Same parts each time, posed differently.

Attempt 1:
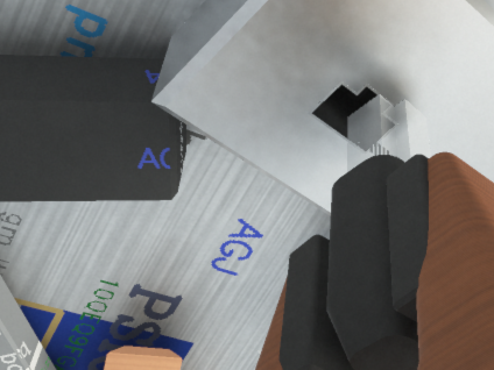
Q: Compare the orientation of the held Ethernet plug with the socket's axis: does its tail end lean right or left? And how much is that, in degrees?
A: 7° left
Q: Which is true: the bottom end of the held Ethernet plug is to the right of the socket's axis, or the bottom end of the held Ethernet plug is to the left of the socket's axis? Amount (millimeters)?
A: 5.2 mm right
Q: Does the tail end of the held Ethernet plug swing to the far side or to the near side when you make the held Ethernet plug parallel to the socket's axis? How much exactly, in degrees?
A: 4° to the near side
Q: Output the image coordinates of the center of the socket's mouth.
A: (354, 118)

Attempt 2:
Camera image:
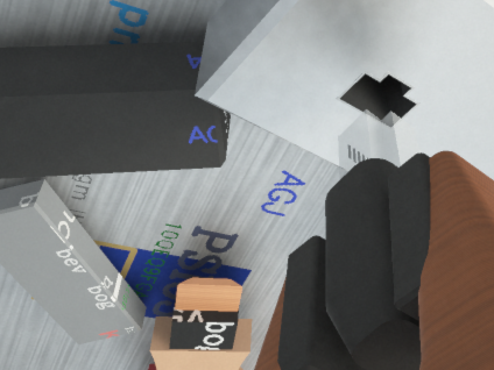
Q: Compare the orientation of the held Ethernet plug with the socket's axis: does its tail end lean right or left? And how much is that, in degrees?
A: 0°
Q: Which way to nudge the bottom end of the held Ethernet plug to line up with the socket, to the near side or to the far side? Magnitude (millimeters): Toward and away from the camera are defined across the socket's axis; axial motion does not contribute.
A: 2.1 mm to the far side
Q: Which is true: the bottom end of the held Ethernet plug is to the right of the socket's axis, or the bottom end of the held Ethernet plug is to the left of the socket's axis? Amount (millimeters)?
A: 0.9 mm left
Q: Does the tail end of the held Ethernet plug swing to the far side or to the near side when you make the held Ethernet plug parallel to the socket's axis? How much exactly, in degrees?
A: 11° to the far side
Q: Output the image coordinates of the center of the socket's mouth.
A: (378, 101)

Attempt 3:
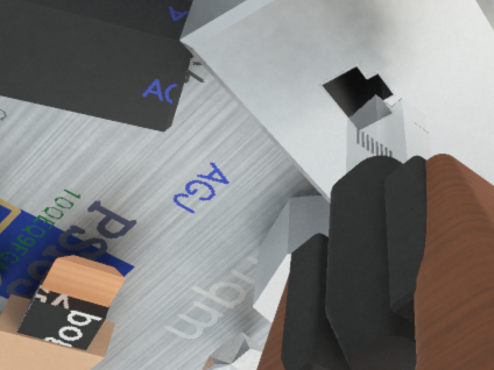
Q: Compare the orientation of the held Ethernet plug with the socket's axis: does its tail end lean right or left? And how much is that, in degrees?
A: 3° left
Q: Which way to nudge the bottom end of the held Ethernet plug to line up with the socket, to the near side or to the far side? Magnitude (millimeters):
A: 2.7 mm to the far side
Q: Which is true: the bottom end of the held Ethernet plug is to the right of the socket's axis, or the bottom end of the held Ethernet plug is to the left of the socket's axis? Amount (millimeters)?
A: 4.6 mm right
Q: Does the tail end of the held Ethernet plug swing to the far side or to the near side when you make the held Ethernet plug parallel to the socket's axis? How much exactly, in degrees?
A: 2° to the near side
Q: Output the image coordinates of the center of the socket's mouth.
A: (357, 99)

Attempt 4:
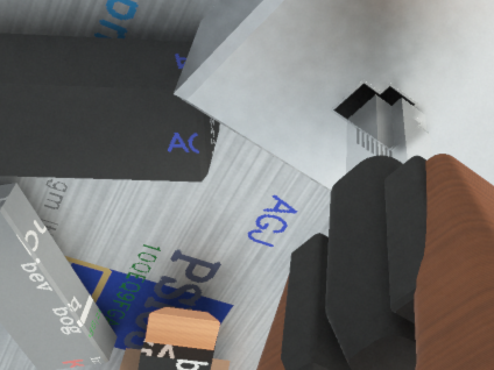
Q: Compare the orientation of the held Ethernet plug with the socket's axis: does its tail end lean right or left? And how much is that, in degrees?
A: 0°
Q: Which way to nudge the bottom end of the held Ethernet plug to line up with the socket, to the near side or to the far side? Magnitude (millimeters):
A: 1.8 mm to the near side
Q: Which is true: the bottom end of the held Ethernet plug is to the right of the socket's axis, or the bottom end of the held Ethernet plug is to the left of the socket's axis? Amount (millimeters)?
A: 1.7 mm right
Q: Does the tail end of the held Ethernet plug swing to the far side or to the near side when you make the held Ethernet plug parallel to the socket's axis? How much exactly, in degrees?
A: 0°
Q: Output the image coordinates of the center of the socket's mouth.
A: (377, 116)

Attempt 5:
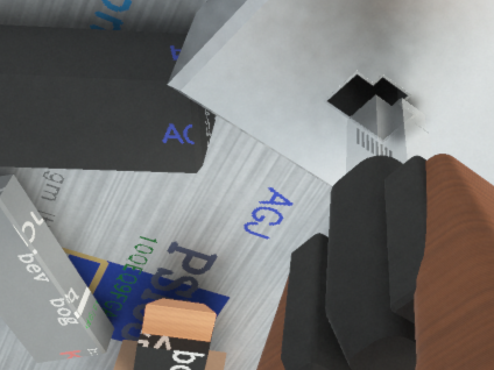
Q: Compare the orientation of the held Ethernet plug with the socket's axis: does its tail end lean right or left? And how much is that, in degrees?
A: 0°
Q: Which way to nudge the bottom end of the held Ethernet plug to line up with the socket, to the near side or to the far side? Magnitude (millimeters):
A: 2.8 mm to the near side
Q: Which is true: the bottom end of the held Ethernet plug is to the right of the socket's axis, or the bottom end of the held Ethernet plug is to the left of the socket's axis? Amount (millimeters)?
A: 2.7 mm right
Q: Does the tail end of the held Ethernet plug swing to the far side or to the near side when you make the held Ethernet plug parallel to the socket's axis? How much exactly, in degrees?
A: 0°
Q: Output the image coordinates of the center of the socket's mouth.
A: (370, 107)

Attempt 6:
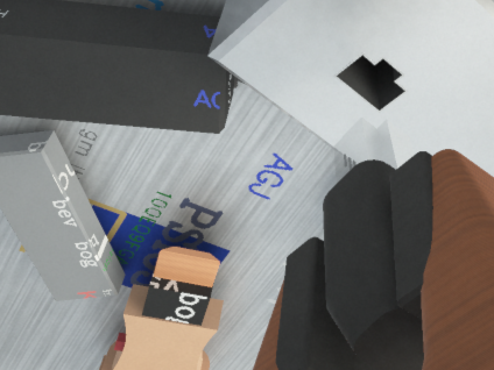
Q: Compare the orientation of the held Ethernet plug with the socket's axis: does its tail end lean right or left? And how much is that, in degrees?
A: 4° right
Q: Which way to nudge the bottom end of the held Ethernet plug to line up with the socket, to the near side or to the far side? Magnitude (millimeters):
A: 4.0 mm to the far side
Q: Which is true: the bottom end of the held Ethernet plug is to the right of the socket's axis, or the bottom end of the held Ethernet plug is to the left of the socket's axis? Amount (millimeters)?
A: 0.2 mm right
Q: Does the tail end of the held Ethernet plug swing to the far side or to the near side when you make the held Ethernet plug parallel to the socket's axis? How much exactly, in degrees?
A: 11° to the far side
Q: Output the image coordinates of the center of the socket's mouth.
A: (371, 83)

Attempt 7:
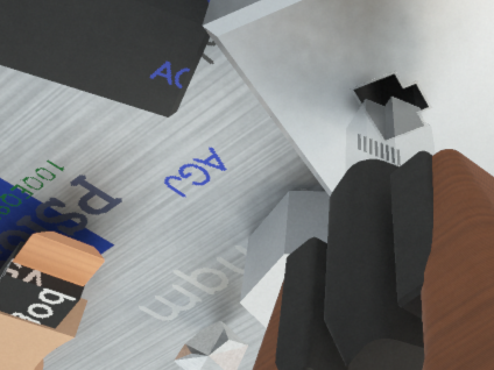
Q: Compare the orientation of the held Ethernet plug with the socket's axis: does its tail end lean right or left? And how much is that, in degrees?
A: 1° left
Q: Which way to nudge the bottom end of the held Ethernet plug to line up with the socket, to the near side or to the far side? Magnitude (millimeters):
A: 1.7 mm to the near side
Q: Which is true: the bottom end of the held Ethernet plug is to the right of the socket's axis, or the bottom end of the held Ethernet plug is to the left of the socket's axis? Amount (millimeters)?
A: 0.4 mm left
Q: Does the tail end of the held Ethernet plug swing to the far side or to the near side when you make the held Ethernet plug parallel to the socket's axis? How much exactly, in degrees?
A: 2° to the far side
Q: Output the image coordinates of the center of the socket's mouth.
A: (389, 107)

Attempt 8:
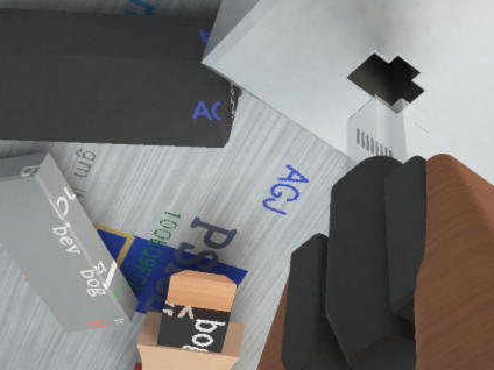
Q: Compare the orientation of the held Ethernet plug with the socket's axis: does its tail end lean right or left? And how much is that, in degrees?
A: 0°
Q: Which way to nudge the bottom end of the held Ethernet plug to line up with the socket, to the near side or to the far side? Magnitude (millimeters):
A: 0.0 mm
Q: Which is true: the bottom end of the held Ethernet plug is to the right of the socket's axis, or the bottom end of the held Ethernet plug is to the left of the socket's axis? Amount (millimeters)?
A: 0.0 mm
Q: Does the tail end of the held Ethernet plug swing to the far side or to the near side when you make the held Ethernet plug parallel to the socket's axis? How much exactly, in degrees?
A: 0°
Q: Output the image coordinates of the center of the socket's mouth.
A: (386, 84)
